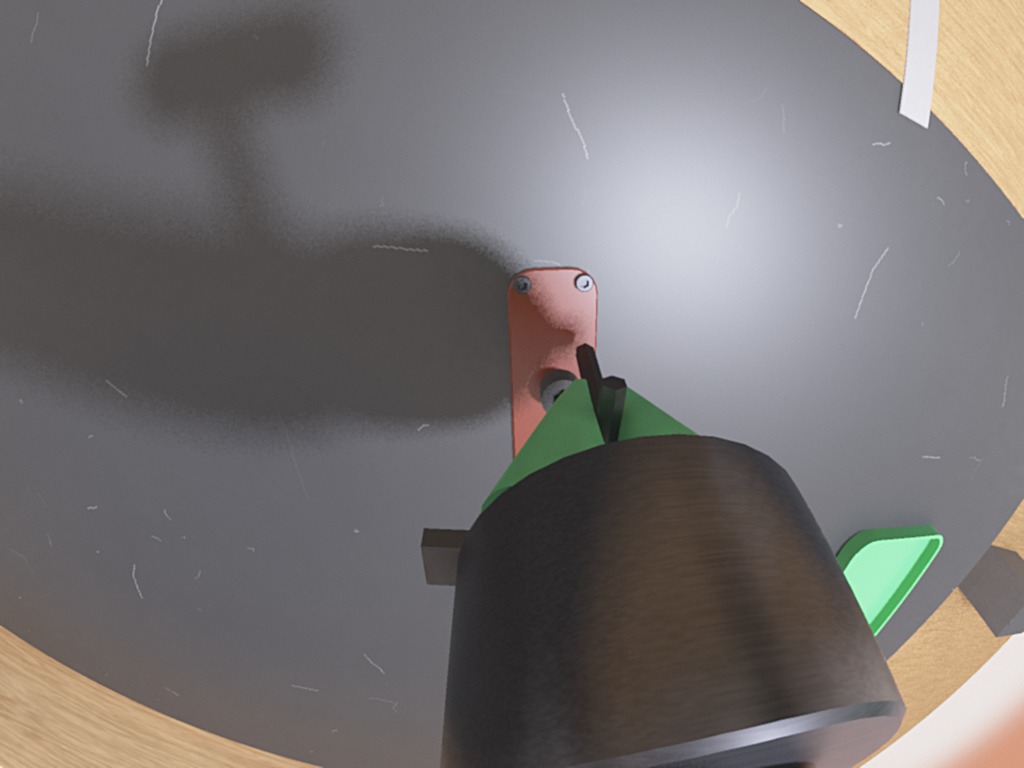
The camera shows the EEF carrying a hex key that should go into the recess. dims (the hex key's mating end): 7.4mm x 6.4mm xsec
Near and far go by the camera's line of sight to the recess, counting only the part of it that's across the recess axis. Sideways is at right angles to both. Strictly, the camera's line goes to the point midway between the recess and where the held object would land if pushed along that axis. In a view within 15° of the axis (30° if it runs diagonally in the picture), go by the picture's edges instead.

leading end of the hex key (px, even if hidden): (584,351)
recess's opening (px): (562,399)
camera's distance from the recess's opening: 19.5 cm
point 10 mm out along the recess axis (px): (566,412)
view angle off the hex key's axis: 29 degrees
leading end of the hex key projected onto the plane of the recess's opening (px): (583,349)
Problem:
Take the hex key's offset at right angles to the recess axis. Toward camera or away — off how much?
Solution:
16.8 mm toward the camera.
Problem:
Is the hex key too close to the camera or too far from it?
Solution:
Too close
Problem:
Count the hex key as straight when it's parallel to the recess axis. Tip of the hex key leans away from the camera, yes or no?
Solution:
No
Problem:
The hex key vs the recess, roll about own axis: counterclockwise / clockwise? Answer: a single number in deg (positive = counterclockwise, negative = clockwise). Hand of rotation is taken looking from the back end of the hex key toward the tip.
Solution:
-3
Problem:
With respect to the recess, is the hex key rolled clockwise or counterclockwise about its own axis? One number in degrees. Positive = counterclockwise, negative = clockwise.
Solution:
-3
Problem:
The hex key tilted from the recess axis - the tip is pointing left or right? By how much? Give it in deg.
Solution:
right, 4 degrees
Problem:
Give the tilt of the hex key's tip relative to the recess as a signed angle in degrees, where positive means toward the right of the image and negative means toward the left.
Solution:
+4°
